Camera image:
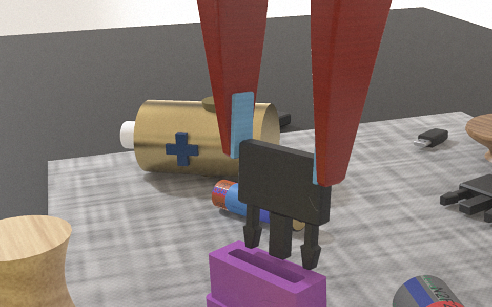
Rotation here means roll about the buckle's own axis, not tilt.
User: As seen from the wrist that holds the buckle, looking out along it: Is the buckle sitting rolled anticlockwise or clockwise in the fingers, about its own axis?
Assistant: Anticlockwise
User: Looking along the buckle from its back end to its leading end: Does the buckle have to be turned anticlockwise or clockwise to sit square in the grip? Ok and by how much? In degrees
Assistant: 5 deg clockwise
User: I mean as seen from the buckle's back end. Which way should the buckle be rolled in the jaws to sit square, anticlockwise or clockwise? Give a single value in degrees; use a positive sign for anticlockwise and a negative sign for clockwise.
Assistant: -5
